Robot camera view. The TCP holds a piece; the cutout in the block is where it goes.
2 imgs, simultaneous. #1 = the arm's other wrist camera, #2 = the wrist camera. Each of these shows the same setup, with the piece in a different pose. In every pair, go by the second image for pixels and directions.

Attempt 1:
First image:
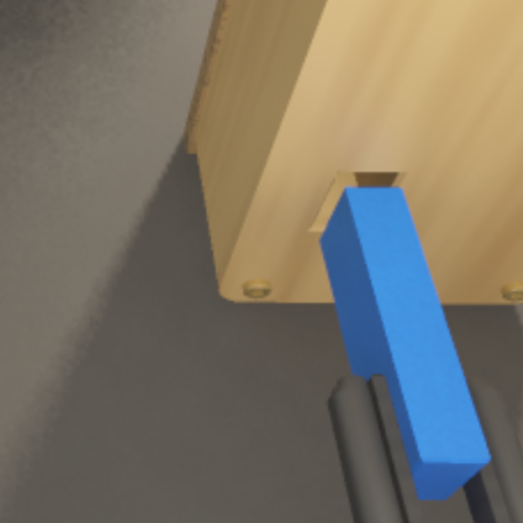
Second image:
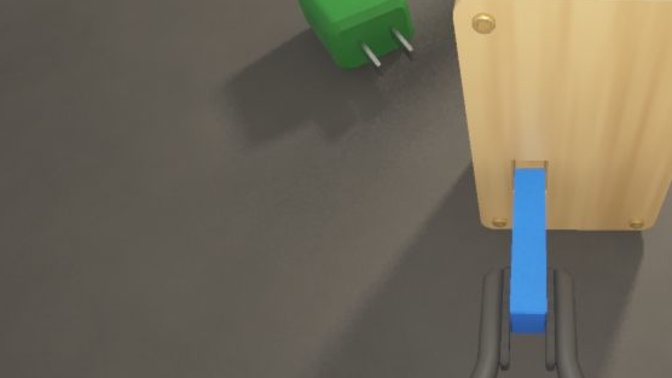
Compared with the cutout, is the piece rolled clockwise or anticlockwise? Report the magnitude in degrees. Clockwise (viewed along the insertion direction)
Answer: 0 degrees

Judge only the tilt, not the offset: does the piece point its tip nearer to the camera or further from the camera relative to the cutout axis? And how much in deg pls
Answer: 0 degrees
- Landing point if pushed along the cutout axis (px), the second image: [529, 177]

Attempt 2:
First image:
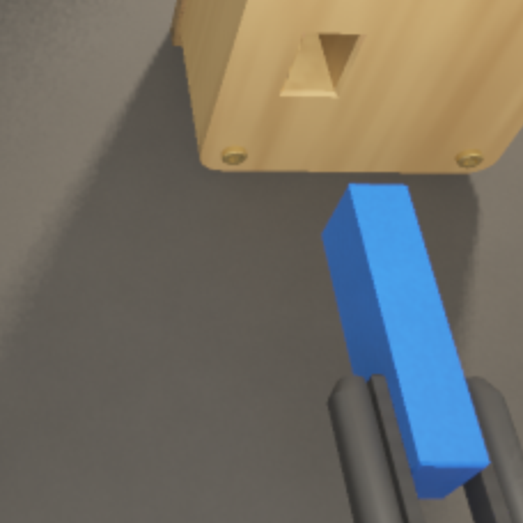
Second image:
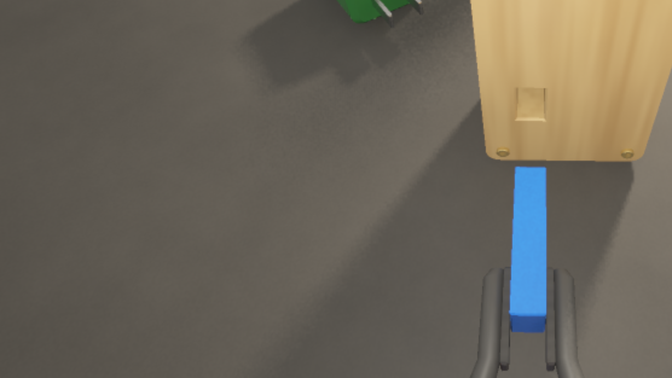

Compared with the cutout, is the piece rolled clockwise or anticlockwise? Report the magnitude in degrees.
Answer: 0 degrees

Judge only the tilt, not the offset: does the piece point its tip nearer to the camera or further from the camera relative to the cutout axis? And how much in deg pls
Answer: 1 degree nearer
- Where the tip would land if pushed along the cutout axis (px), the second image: [531, 104]

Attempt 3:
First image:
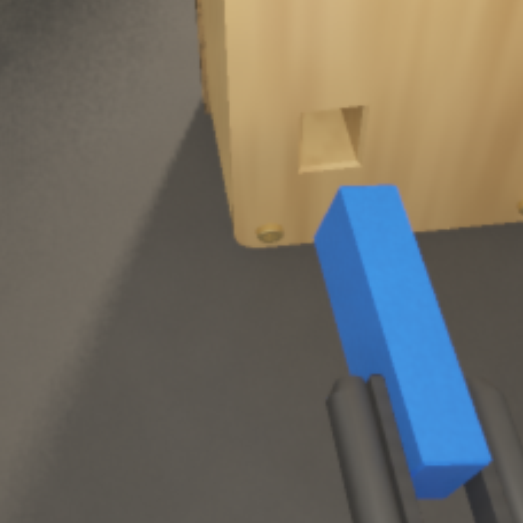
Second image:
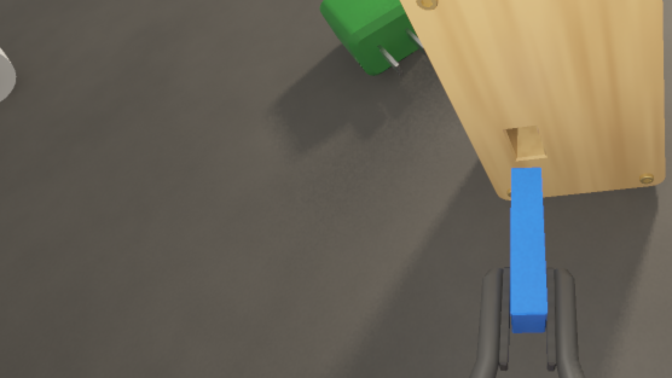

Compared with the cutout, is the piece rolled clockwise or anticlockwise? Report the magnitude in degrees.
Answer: 12 degrees clockwise

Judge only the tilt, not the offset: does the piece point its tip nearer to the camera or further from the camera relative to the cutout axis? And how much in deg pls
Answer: 1 degree nearer
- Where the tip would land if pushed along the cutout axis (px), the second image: [526, 144]

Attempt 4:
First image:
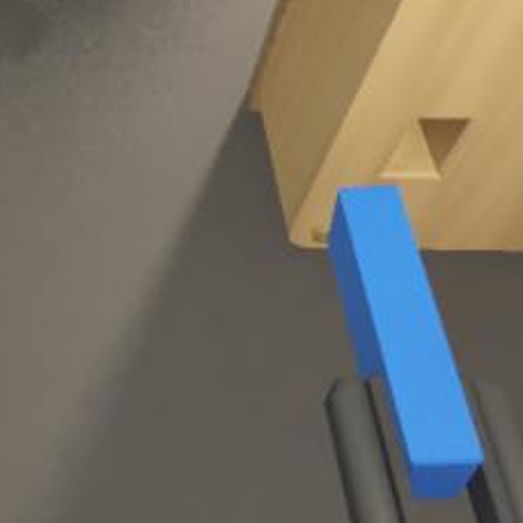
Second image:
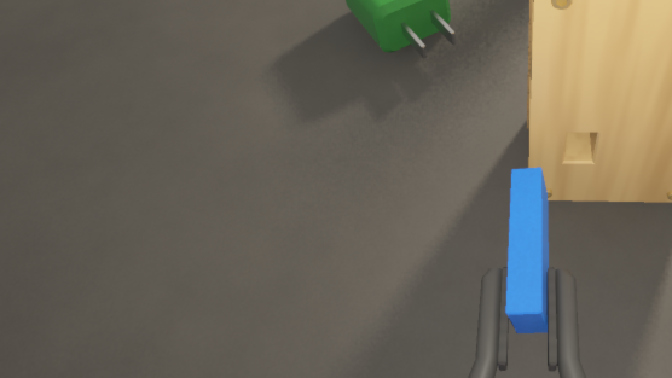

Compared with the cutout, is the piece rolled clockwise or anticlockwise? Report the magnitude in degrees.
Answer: 9 degrees anticlockwise

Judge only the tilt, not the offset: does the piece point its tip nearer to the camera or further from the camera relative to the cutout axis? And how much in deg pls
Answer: 0 degrees
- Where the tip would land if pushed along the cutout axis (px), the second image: [530, 141]
